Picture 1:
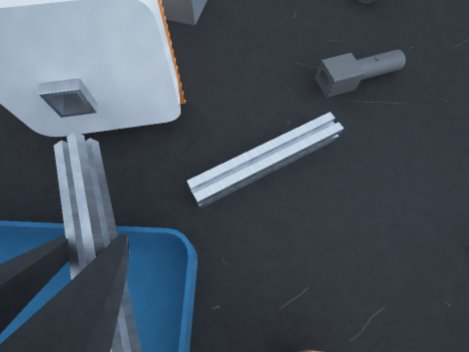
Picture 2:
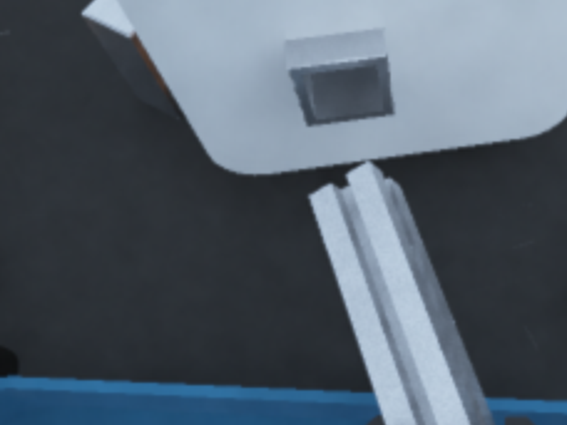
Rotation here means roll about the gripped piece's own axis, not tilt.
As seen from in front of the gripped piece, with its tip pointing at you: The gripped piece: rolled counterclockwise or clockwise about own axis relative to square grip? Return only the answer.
Clockwise

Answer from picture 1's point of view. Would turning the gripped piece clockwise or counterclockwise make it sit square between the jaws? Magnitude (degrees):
Clockwise, 23°

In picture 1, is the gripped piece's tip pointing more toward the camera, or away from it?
Away

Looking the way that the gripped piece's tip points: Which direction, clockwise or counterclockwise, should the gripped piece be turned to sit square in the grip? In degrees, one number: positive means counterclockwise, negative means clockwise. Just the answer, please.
-23
